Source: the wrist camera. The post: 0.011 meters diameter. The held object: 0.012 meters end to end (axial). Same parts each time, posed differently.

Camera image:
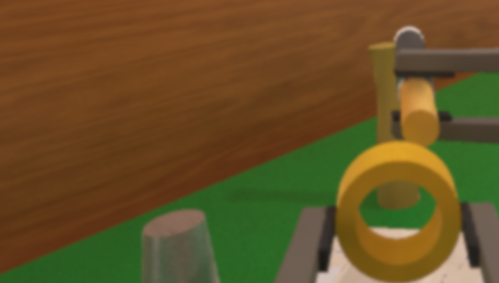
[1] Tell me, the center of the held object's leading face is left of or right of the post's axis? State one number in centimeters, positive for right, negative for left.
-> -0.78

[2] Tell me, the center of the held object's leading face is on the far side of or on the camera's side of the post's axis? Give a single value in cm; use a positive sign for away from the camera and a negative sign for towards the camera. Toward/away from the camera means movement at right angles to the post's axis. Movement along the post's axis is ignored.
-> 1.22
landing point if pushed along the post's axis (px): (396, 172)

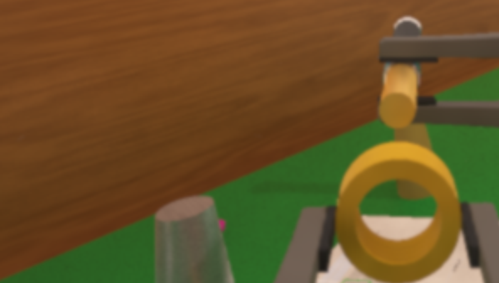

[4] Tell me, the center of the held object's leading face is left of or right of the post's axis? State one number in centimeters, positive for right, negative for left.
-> 0.30

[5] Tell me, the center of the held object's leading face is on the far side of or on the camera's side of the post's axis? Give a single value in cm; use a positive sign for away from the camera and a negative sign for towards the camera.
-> 1.54
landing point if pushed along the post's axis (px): (401, 161)

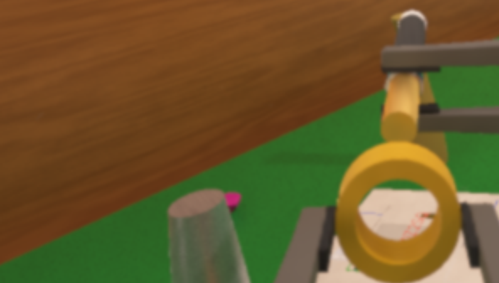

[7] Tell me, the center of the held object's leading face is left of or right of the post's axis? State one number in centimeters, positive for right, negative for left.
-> 0.21

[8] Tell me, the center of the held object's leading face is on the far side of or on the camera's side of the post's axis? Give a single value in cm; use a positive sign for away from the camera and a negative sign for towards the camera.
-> 0.82
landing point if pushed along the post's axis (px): (402, 155)

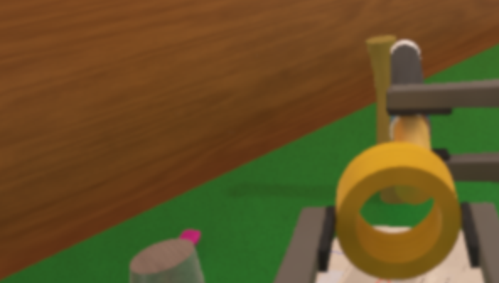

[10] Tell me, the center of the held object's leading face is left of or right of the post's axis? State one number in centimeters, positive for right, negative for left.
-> -0.53

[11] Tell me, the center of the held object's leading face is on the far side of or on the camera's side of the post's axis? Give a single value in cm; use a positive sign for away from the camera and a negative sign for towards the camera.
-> 0.19
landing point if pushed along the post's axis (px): (395, 192)
